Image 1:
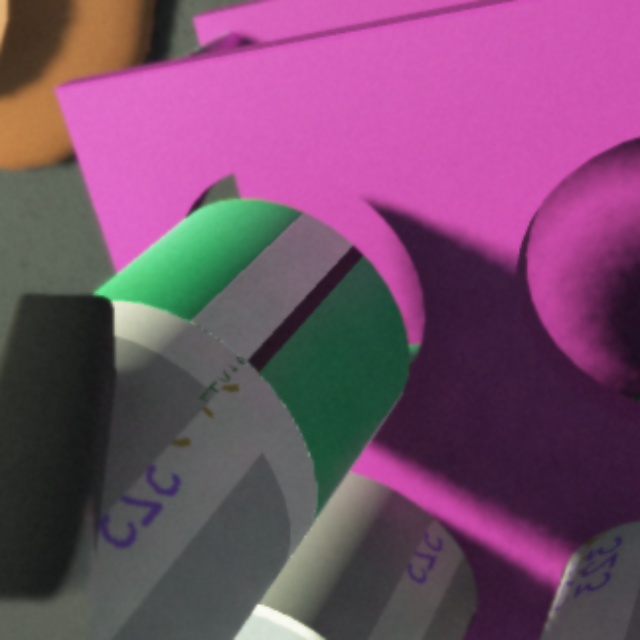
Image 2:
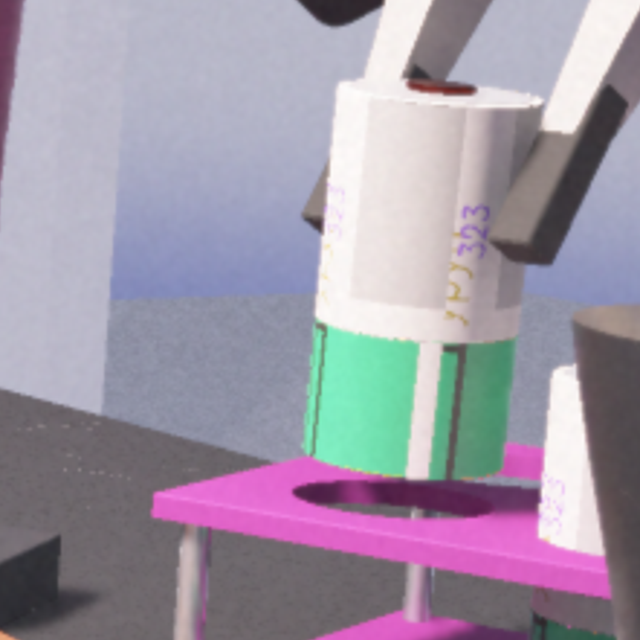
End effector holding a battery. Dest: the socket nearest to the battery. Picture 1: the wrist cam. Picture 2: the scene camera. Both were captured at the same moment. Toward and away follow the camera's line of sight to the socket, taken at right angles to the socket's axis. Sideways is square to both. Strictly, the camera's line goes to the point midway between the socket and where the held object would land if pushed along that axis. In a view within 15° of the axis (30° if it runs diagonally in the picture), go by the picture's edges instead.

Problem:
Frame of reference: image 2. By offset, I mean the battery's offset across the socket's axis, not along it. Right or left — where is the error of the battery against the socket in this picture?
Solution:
Right

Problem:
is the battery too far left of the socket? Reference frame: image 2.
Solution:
no

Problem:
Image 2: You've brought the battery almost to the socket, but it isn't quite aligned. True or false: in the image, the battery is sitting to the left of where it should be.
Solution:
False

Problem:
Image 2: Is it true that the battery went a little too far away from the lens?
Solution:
Yes

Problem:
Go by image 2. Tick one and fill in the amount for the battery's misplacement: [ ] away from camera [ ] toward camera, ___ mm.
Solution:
Away from camera, 1.0 mm

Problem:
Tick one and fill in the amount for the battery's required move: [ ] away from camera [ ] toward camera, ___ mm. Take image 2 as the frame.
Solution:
Toward camera, 1.0 mm

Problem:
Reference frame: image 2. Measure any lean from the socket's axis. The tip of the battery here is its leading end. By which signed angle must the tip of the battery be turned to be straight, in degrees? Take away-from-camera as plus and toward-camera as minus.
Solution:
-3°
